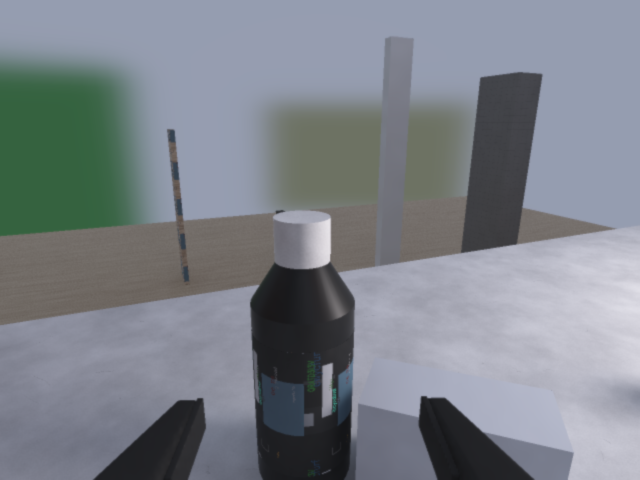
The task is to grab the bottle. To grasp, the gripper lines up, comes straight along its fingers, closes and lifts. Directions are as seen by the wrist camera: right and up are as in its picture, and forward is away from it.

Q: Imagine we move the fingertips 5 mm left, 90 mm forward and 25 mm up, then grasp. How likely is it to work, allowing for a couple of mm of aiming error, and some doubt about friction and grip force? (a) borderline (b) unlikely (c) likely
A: c

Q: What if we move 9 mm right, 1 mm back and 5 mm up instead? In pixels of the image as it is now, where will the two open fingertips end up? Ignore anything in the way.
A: (235, 398) and (451, 396)

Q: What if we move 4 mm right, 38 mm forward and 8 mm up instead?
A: (243, 350) and (406, 349)
